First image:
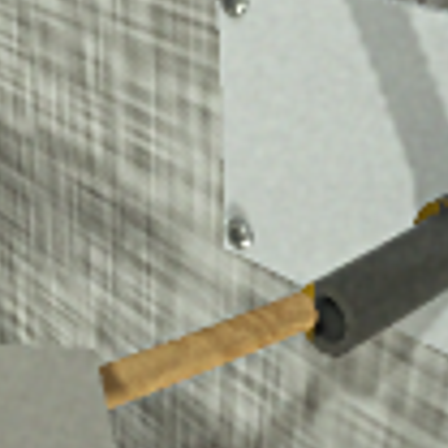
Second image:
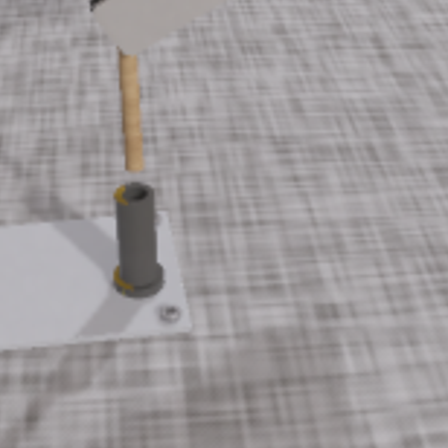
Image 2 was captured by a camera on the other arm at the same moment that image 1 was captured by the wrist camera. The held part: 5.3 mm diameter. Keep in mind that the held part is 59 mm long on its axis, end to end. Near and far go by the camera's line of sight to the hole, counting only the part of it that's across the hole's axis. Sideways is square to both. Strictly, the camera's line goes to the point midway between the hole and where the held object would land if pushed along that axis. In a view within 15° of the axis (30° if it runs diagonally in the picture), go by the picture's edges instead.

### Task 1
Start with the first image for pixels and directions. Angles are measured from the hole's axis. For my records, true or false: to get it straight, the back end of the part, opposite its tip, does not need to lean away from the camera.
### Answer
False
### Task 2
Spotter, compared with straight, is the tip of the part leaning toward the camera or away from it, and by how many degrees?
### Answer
Away from the camera, 4°
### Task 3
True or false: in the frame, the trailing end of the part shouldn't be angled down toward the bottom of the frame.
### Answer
False
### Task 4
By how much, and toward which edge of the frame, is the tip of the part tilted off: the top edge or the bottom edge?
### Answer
5° toward the bottom edge
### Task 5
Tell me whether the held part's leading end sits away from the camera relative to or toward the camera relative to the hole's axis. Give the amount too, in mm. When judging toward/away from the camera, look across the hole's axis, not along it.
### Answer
toward, 3.5 mm
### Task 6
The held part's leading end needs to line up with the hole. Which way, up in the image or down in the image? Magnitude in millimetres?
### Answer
down, 2.7 mm
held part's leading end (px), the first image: (302, 310)
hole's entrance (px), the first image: (325, 319)
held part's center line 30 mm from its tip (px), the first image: (130, 377)
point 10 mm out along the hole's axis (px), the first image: (276, 347)
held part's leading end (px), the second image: (134, 168)
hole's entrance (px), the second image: (134, 193)
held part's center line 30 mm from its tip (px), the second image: (128, 71)
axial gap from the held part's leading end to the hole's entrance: 5.9 mm
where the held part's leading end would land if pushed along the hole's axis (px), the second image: (135, 185)
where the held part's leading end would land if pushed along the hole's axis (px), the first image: (331, 294)
